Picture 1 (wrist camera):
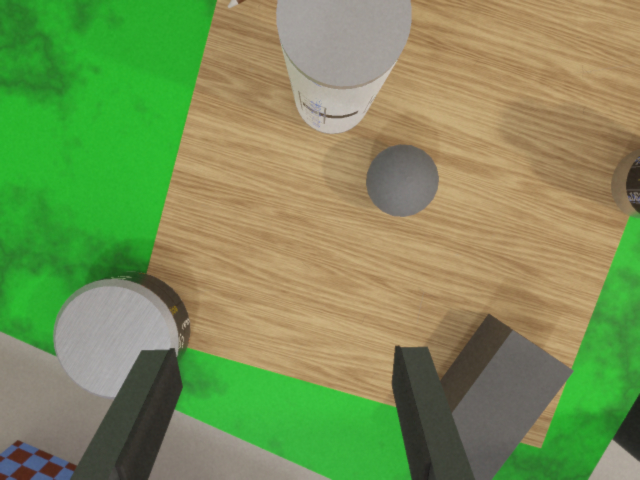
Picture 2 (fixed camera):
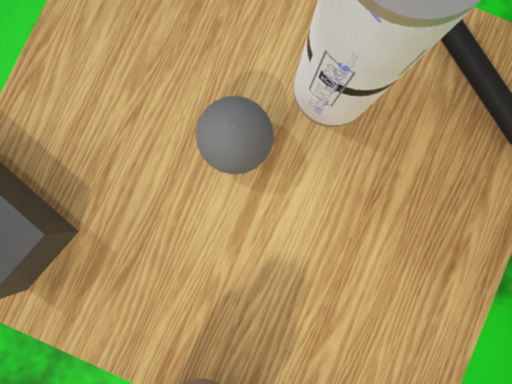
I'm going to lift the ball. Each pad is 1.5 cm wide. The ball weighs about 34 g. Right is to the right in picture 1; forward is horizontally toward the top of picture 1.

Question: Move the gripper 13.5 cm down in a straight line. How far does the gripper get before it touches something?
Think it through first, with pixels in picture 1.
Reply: Path of the gripper's tip: (286, 366) to (302, 276)
Height above the table: 18.7 cm to 5.2 cm
Nothing is in the way.
Answer: All the way
